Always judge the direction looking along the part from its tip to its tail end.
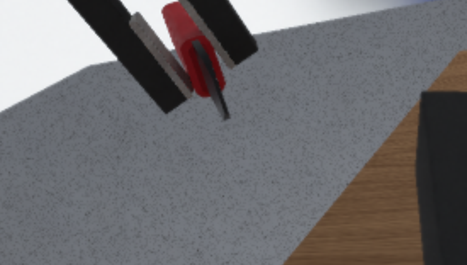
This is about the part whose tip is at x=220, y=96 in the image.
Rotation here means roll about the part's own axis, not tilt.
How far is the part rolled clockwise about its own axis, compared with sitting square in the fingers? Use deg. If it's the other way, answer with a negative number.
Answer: +18

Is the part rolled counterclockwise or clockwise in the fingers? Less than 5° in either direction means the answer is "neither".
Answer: Clockwise
